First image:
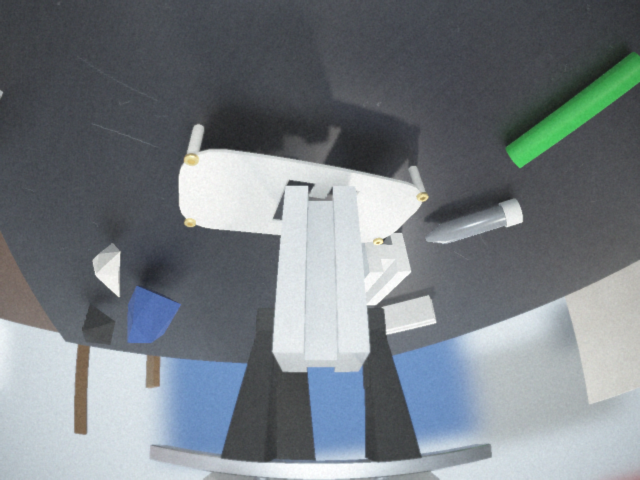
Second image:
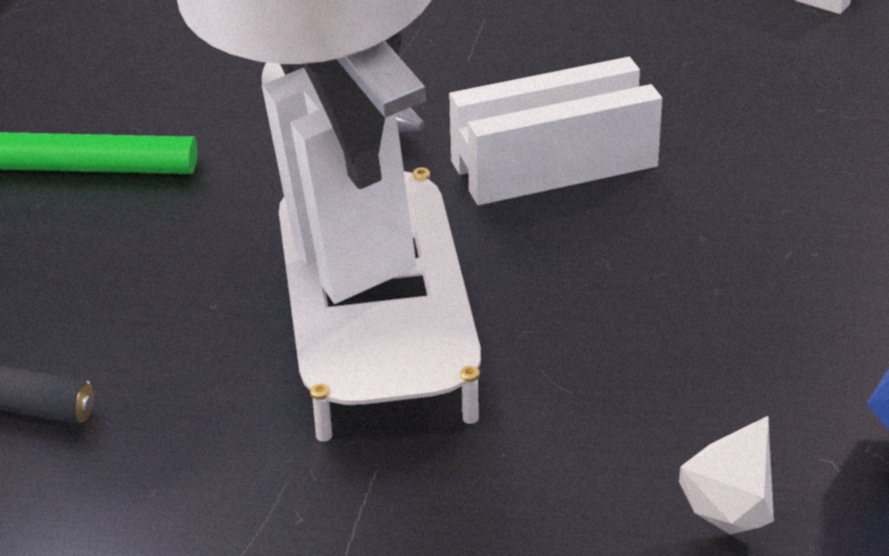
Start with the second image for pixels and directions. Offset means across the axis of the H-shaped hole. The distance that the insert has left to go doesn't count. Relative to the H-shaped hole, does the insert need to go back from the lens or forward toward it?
Forward toward the lens, 1.3 mm.
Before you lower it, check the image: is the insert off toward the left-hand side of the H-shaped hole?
Yes
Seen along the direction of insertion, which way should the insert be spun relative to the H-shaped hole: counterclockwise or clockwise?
It should be spun clockwise.
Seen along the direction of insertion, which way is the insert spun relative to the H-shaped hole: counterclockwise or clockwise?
It's spun counterclockwise.
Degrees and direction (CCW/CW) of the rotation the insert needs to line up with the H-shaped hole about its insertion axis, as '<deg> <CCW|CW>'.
19.7 CW
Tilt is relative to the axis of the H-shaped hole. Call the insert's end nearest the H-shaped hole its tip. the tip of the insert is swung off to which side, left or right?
right
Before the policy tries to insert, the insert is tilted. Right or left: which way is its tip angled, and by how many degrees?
Right, 3.9 degrees
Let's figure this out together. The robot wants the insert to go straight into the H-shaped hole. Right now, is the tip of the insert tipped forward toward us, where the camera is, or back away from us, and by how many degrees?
Back away from us, 7.5 degrees.
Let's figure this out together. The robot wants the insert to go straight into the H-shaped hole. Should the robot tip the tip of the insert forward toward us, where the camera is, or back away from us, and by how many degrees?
Forward toward us, 7.5 degrees.
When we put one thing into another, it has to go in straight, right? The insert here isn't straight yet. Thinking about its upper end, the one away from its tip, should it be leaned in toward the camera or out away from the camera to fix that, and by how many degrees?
Out away from the camera, 7.5 degrees.
